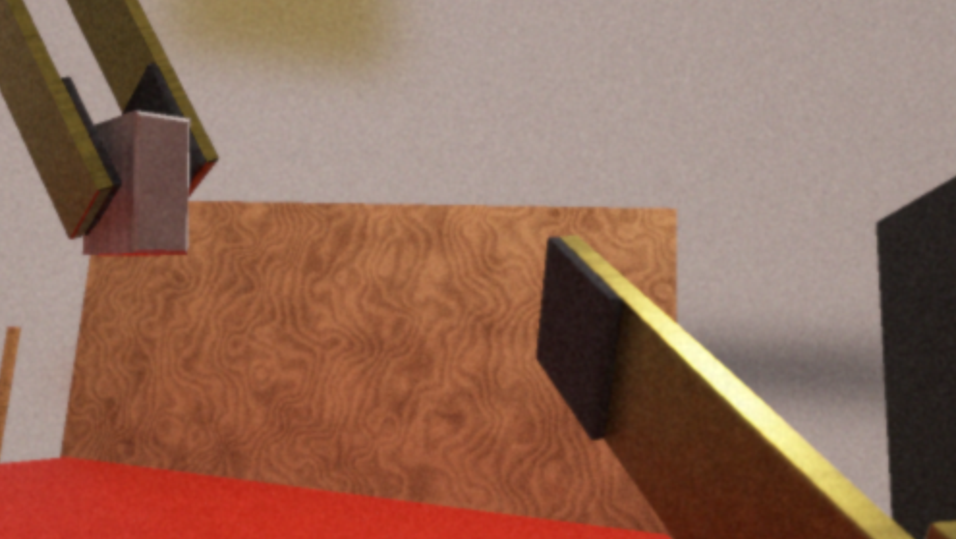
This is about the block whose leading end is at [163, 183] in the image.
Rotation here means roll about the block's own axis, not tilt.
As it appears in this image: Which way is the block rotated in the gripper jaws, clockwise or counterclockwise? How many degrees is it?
clockwise, 18°

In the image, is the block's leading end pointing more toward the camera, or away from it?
toward
